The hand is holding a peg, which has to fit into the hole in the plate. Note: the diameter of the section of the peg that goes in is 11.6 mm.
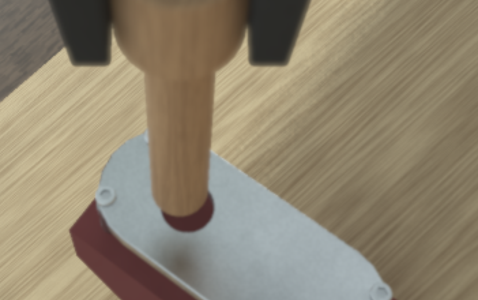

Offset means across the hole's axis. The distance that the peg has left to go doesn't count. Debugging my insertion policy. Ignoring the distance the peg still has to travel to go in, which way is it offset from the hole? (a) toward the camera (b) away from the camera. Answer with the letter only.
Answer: a
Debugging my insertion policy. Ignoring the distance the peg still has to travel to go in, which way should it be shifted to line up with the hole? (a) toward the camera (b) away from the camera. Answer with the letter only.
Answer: b
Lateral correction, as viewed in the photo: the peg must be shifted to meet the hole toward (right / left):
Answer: Right
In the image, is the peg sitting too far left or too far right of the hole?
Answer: Left
